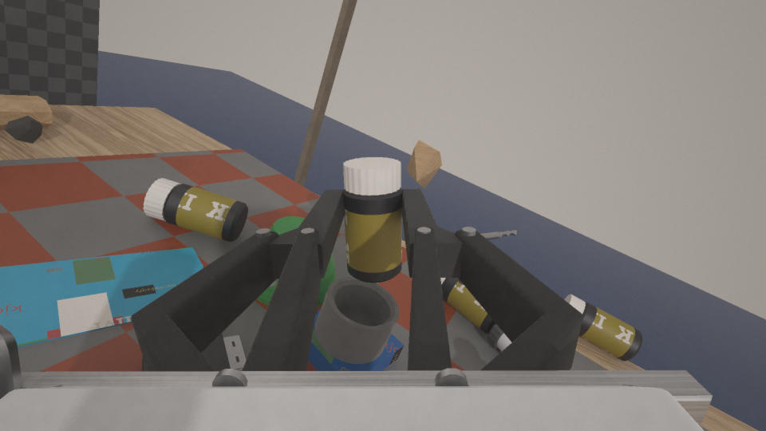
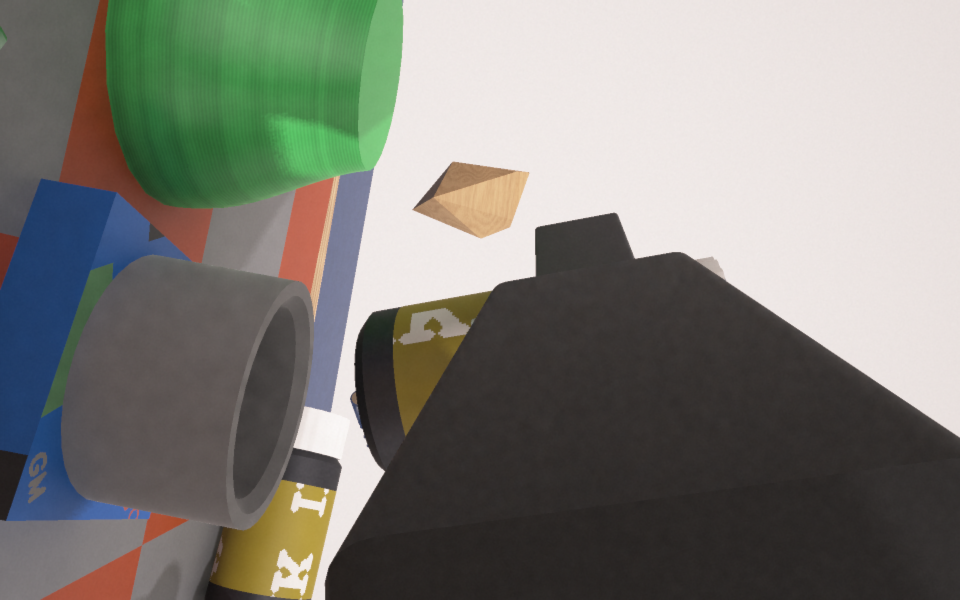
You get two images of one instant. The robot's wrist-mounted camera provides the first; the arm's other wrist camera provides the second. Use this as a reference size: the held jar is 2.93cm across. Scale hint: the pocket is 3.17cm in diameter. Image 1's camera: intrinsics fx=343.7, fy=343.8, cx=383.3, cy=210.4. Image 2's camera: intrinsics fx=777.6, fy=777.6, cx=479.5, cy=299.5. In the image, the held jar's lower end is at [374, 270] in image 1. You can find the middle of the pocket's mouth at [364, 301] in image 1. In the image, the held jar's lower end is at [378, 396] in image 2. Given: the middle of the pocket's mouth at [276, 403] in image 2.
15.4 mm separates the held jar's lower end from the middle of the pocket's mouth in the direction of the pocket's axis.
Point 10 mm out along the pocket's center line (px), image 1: [370, 286]
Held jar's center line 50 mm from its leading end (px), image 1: [372, 180]
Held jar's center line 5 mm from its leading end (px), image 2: [406, 392]
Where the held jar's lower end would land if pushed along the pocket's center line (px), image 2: [291, 380]
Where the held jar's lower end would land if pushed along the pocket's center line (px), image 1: [365, 292]
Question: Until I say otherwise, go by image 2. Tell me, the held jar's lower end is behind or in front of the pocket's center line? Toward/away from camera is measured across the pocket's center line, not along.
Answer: Behind
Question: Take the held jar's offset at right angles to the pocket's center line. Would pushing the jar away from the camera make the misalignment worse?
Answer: Yes
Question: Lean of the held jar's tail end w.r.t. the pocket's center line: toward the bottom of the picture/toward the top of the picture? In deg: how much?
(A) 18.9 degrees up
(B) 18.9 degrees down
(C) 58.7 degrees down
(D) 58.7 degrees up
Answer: A
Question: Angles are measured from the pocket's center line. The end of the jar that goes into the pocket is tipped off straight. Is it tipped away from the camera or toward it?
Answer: away
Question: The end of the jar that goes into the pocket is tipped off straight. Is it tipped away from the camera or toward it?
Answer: away
